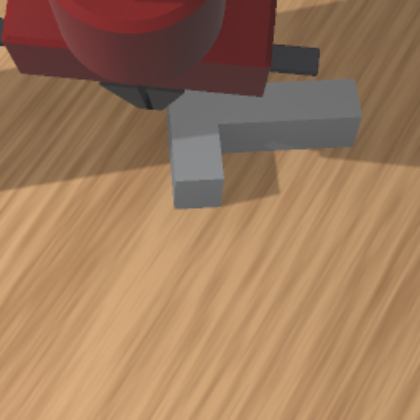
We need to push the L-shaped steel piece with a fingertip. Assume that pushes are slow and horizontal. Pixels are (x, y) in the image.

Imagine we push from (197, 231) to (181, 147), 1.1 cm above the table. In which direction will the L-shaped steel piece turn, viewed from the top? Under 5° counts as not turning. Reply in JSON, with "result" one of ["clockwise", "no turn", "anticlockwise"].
{"result": "clockwise"}
